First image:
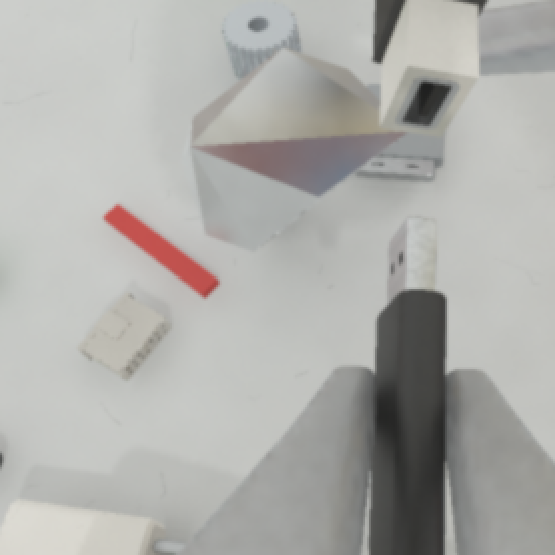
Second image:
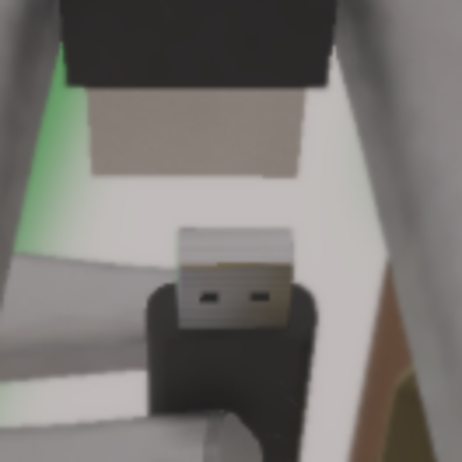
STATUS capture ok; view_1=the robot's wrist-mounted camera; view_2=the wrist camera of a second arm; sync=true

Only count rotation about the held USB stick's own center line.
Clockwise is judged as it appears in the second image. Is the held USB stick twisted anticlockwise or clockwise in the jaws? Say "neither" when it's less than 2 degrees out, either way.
Anticlockwise
